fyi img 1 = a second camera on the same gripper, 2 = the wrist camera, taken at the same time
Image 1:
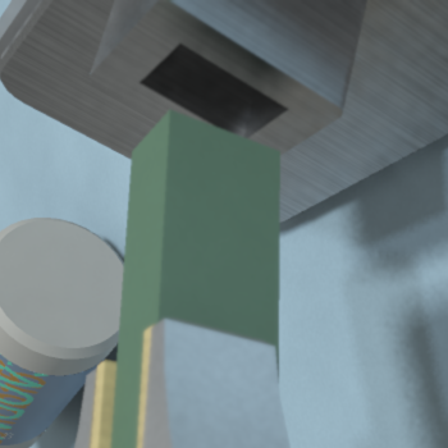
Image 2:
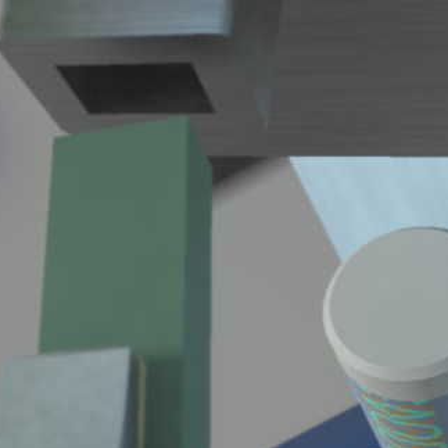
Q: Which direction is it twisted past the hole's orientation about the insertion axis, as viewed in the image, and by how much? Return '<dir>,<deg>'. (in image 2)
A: counterclockwise,1.5

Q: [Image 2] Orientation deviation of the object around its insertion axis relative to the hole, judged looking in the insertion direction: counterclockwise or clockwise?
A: counterclockwise

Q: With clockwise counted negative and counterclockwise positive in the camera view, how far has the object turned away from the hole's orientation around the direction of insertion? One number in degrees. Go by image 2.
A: +1.5°

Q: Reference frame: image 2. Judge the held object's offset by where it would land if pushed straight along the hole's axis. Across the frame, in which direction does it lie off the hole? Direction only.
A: right

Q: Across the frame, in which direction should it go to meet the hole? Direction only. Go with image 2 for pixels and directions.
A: left

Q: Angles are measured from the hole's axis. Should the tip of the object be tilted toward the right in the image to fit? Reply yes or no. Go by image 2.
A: yes

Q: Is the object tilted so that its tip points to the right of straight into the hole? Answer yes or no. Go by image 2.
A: no

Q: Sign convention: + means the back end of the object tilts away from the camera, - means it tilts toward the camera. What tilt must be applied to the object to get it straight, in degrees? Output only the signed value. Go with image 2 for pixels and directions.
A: +10.0
